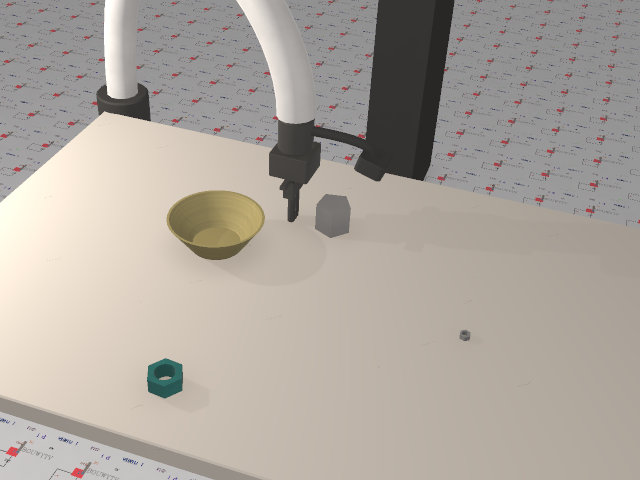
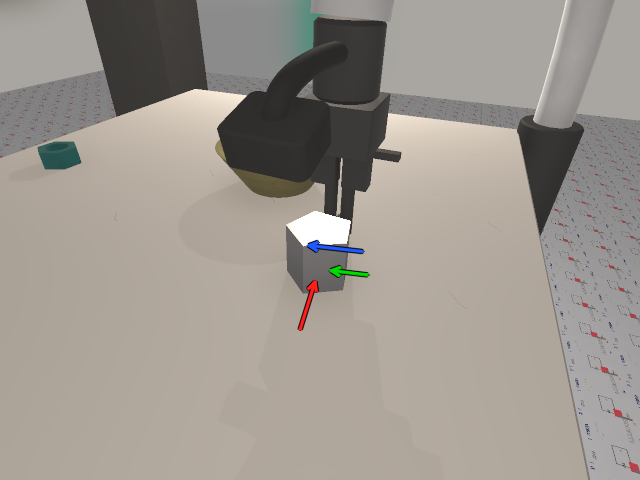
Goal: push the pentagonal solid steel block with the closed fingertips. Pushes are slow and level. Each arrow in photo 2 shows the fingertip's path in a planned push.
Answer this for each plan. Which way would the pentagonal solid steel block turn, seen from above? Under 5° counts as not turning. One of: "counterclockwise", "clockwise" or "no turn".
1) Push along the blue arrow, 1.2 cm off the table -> counterclockwise
